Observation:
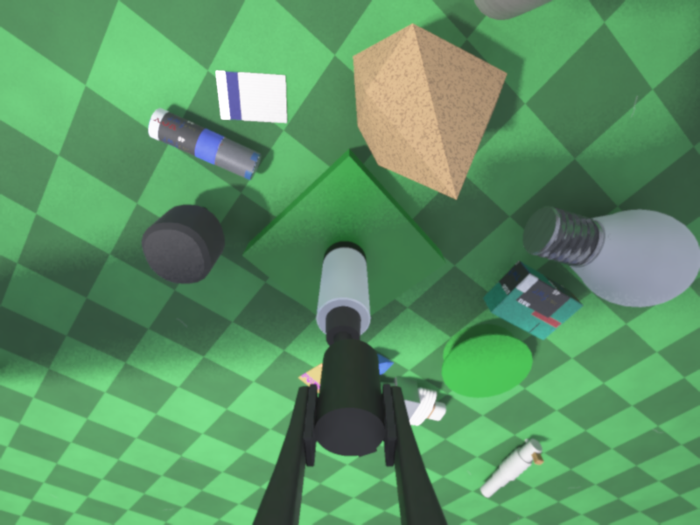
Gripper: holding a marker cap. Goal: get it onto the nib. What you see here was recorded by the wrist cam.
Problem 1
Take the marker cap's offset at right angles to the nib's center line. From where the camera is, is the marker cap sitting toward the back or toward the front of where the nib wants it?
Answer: front
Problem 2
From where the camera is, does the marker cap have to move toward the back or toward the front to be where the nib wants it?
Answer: back
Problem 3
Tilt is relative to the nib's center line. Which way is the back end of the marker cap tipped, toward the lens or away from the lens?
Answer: Toward the lens
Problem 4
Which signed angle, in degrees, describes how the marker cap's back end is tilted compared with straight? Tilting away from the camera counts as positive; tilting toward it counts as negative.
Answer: -5°
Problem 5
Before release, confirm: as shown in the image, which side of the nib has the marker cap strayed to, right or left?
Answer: Right
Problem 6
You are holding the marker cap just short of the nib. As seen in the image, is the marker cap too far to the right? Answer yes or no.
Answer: Yes
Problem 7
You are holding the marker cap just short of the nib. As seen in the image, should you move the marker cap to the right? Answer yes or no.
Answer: No
